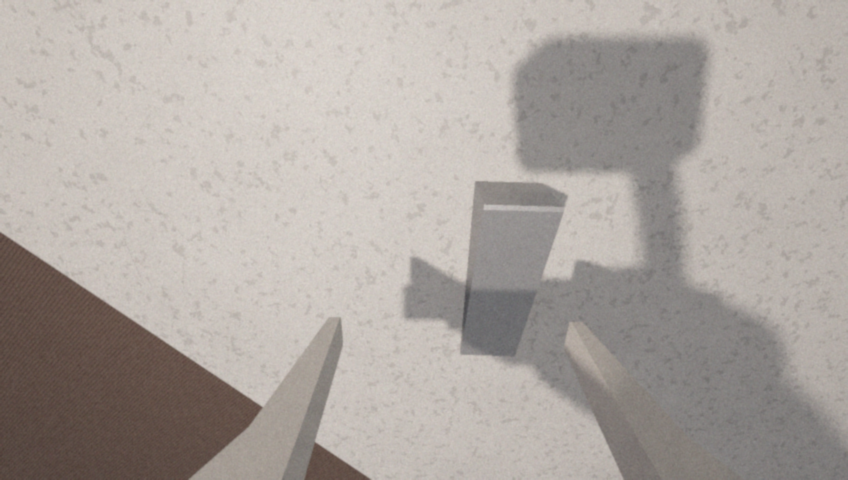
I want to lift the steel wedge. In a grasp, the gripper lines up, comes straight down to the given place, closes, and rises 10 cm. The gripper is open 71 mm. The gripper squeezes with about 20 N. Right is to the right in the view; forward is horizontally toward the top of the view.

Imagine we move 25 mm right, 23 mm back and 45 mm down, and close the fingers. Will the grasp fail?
Yes

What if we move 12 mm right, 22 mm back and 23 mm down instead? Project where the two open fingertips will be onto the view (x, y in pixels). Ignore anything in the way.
[389, 335] and [568, 339]
